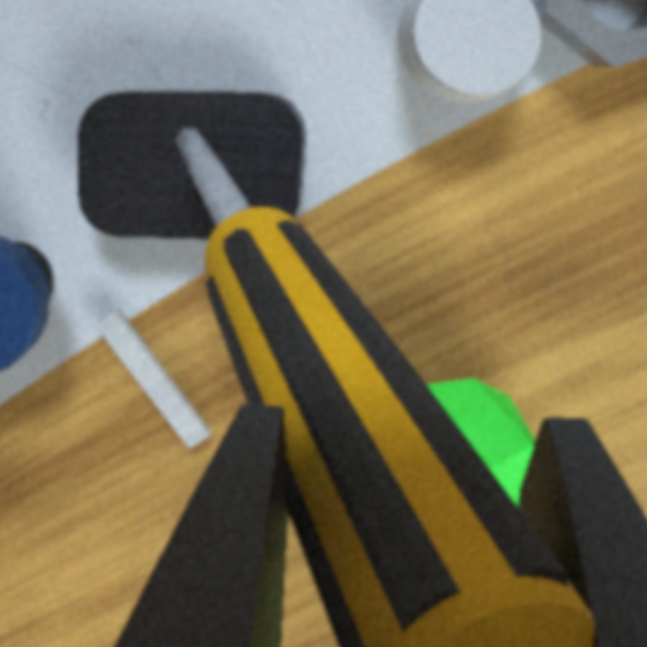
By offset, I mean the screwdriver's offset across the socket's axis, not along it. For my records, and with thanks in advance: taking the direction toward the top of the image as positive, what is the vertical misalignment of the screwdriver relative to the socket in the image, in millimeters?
+12.6 mm
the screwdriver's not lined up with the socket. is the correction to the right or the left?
to the right
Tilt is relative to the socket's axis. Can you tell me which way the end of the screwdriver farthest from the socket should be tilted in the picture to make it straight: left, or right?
Left
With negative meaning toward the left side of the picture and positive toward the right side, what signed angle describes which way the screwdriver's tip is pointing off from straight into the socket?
-16°
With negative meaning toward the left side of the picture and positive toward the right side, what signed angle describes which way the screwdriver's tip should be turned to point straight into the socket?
+16°
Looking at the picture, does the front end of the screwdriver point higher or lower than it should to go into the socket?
higher
